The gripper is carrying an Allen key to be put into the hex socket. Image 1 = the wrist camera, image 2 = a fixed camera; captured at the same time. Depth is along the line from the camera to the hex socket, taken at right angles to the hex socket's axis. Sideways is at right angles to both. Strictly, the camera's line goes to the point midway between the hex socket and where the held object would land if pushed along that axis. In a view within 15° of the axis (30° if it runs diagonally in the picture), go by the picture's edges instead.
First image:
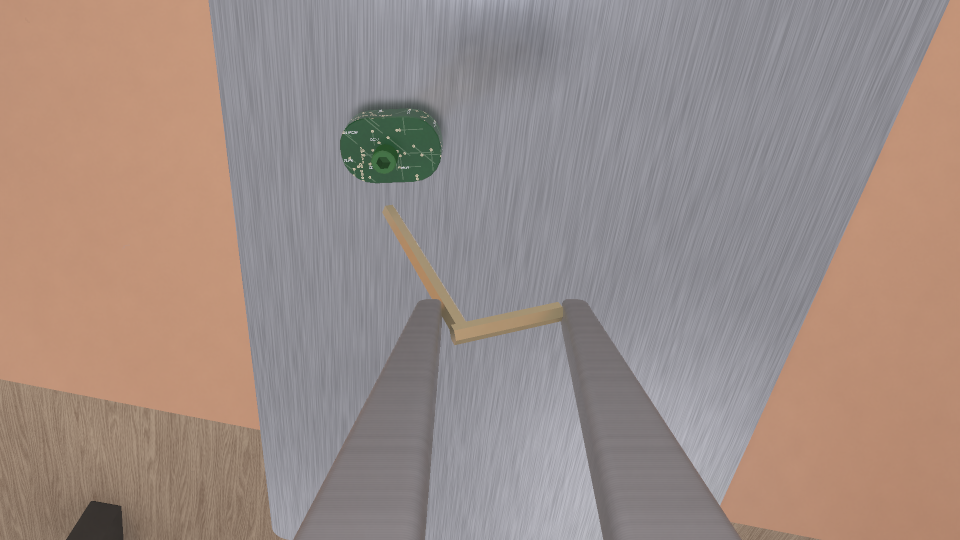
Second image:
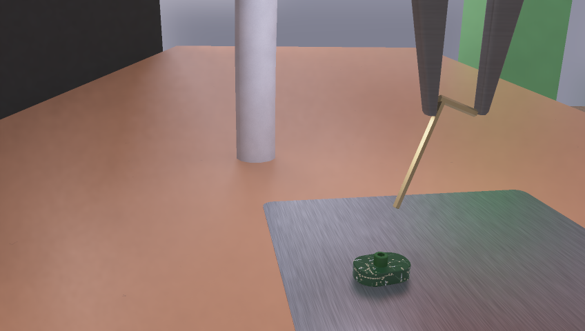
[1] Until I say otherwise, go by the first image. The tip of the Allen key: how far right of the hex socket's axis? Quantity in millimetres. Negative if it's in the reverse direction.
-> 6.8
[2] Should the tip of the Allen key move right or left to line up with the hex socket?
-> Left
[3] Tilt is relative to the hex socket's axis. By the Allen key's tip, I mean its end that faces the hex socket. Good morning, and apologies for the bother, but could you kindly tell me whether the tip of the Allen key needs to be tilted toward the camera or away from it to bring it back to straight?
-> Toward
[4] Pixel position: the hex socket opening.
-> (383,162)
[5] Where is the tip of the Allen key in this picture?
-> (389,210)
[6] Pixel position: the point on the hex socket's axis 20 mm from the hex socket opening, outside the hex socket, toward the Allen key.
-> (373,187)
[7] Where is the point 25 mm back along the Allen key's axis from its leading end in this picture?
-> (410,247)
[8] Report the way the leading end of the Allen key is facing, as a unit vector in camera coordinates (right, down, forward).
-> [-0.35, -0.47, 0.81]
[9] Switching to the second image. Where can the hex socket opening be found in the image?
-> (381,254)
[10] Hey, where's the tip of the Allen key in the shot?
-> (395,207)
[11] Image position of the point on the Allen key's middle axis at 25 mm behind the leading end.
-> (412,168)
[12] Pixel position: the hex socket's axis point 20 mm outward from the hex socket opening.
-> (383,224)
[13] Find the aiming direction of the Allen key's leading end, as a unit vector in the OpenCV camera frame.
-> [-0.36, 0.92, 0.16]
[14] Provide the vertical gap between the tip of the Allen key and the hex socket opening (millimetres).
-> 31.3
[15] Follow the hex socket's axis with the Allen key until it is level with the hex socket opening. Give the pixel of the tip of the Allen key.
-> (392,255)
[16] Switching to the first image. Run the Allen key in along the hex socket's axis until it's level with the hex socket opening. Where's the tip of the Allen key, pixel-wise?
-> (402,169)
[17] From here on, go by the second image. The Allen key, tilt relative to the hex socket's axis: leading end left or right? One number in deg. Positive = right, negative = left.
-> -19
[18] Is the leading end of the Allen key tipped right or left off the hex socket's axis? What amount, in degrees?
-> 19° left
